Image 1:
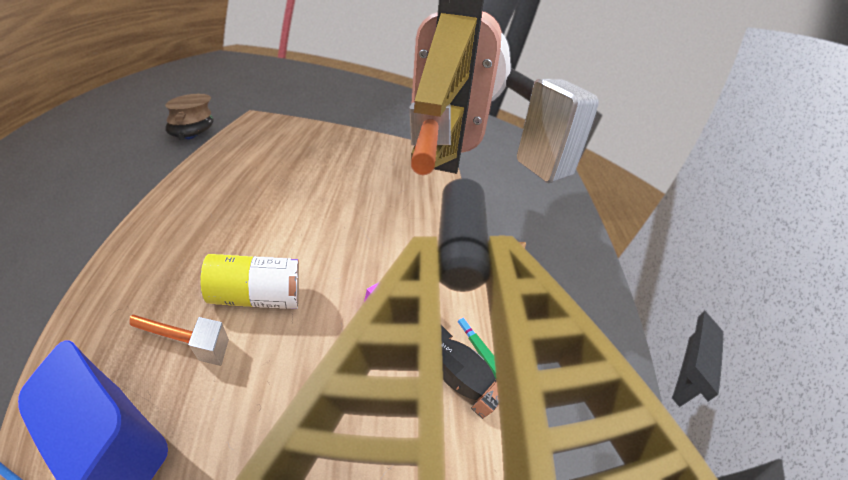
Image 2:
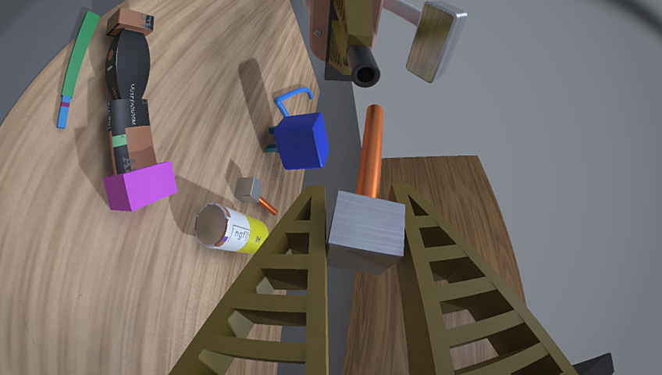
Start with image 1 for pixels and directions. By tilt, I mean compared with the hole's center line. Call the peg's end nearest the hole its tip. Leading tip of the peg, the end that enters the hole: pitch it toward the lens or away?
Away
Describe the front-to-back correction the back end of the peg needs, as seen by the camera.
Leaning toward the camera
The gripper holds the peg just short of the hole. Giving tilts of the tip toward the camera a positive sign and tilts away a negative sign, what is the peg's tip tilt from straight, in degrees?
+12°
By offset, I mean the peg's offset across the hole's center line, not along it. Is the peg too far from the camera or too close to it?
Too close to the camera, by 3.7 mm.
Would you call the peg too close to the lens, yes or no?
Yes
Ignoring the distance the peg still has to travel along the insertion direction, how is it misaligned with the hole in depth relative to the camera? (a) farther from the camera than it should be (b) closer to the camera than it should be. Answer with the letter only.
b
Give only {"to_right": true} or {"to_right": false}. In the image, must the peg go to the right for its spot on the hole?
{"to_right": true}
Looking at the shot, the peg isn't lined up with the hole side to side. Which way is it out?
Left
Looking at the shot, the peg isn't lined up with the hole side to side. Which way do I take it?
Right
